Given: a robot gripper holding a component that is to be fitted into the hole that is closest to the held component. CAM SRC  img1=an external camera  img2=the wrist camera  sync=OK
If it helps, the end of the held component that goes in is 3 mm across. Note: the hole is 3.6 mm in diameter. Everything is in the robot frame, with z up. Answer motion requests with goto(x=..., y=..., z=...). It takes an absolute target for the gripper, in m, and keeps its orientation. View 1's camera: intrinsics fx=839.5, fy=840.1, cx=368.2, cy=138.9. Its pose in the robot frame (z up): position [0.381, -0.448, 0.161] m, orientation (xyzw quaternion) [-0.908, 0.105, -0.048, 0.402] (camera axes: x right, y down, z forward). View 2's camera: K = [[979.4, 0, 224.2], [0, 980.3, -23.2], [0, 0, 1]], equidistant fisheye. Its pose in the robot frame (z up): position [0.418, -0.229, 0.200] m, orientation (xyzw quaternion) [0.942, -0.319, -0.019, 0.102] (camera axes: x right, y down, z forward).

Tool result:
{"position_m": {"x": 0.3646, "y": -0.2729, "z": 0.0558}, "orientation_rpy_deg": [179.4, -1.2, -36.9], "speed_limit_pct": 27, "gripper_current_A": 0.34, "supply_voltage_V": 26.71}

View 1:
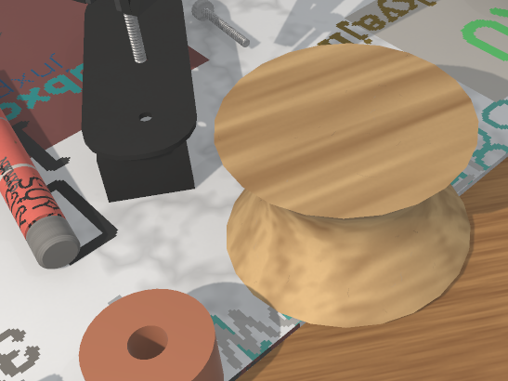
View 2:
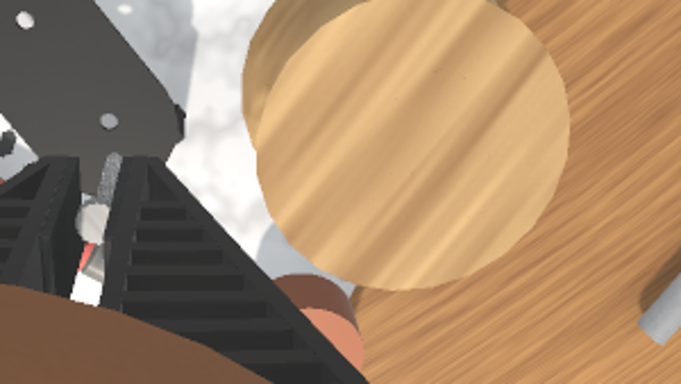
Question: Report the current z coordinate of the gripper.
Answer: 0.0558
